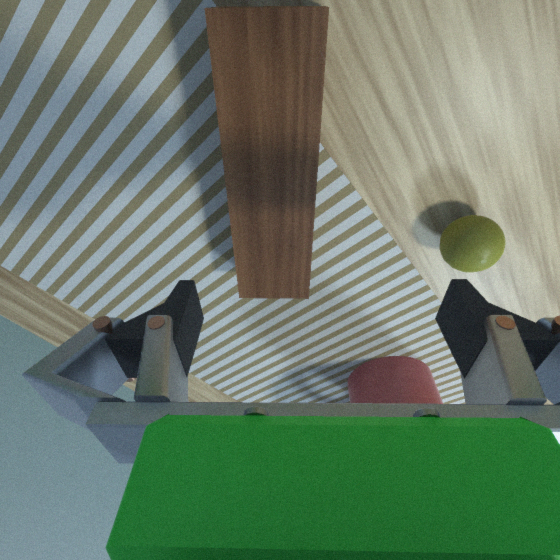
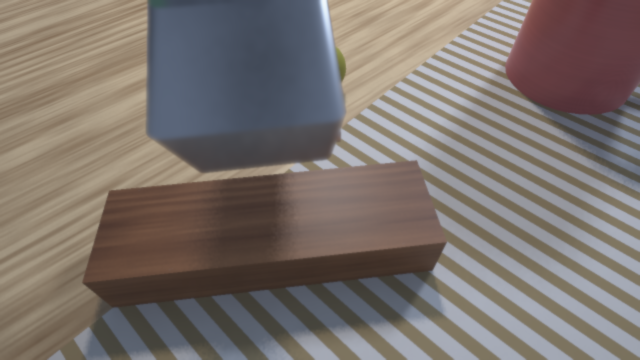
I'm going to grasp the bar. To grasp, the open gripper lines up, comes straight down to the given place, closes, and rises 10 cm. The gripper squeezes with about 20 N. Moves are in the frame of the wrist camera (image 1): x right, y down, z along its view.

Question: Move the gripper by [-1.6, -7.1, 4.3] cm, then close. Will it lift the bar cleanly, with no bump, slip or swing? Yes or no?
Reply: Yes

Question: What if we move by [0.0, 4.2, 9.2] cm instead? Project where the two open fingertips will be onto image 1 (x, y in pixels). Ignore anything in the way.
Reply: [235, 358] and [368, 358]

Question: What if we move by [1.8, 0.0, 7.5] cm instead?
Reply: [262, 292] and [407, 292]

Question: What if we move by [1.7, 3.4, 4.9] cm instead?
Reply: [258, 363] and [427, 364]
